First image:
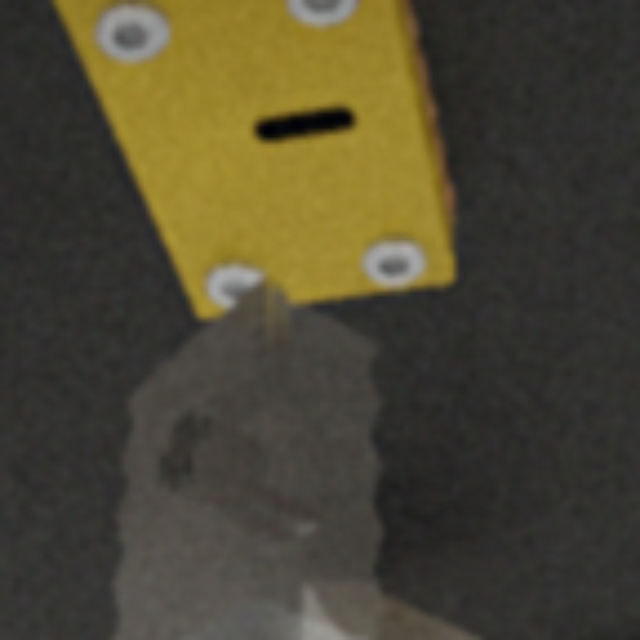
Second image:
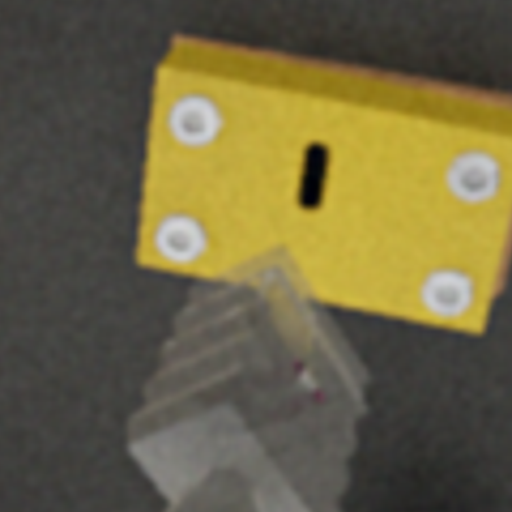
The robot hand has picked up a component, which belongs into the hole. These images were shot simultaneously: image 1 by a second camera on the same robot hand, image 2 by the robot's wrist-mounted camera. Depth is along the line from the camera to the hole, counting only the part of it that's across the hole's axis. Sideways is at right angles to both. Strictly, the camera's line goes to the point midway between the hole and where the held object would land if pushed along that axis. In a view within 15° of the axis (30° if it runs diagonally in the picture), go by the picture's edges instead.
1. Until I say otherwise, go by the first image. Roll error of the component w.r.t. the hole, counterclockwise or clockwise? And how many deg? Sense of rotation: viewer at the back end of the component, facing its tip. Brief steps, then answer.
Across its tip, its midline runs from (241, 295) to (260, 305)
Matched to the hole, that would run from (247, 292) to (253, 308)
So it's rolled about 39° counterclockwise
=> counterclockwise, 39 degrees
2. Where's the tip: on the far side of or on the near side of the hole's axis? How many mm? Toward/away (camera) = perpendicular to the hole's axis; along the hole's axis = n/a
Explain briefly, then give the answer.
The first image: tip at (250, 300), hole at (304, 124)
The second image: tip at (292, 296), hole at (313, 177)
Let g be the gap along the axis, d the offset away from the first image's camera, and s the offset to the right in the first image
s ≈ -4.4 mm
In the first image it looks 15.4 mm out along the axis: 0.65 g + 0.76 d + 0.02 s = 15.4
In the second image it looks 2.4 mm across the axis (right is positive): 1.0 d + 0.08 s = 2.4
Solving: g = 20.6 mm, d = 2.8 mm
=> far side, 2.8 mm
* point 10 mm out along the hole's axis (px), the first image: (304, 194)
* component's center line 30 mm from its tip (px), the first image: (242, 595)
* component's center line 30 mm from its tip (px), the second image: (241, 455)
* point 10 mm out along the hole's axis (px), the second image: (300, 212)
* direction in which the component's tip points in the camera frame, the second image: [-0.01, -0.52, 0.85]
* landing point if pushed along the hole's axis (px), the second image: (319, 214)
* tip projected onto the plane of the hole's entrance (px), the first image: (256, 145)
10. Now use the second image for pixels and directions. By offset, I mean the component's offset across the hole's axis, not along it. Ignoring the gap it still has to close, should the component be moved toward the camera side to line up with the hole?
Yes
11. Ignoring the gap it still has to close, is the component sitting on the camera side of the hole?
No
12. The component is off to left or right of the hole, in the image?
Right
